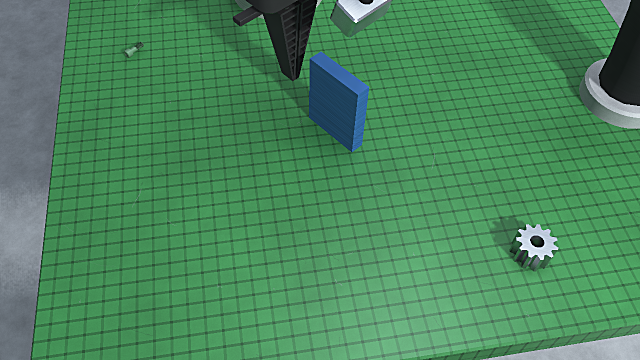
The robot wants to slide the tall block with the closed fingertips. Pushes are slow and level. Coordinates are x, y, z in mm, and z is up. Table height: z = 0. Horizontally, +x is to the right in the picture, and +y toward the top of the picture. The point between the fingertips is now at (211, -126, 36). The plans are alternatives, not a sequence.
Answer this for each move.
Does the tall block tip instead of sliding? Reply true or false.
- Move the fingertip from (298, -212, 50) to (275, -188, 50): false
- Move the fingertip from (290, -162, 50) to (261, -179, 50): true
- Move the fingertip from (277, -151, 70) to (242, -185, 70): true
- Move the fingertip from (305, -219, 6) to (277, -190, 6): false
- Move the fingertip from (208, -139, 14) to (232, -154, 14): false
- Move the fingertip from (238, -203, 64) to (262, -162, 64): true
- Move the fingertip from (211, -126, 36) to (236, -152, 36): false
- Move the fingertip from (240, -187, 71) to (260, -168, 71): true
